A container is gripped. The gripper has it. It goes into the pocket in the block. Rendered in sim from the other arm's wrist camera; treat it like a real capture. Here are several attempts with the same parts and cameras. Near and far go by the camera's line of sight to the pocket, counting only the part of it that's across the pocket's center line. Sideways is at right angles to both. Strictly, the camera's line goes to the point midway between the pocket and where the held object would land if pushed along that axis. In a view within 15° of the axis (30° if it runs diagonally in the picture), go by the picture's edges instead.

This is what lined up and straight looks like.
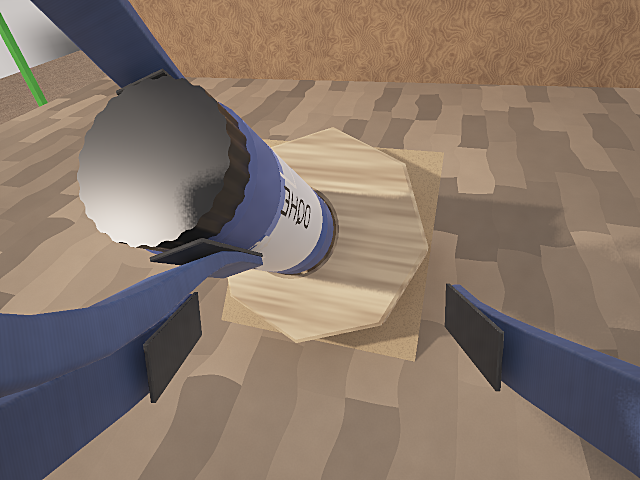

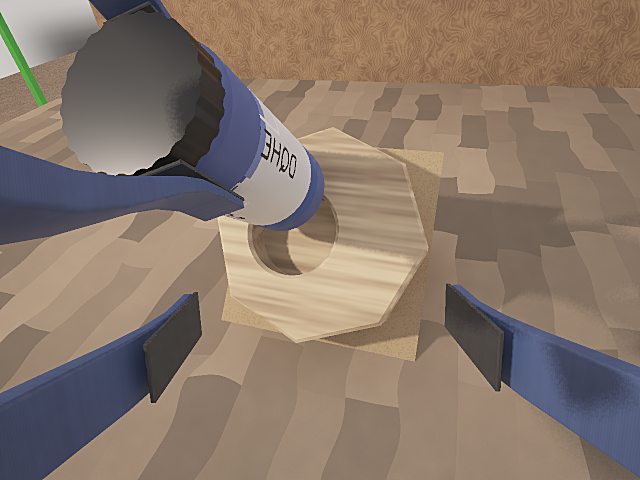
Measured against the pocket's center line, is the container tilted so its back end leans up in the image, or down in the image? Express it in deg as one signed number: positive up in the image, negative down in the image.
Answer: -2.3
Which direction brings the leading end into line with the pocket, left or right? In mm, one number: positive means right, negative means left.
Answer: 4.4
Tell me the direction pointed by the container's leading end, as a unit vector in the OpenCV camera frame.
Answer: [0.27, 0.09, 0.96]
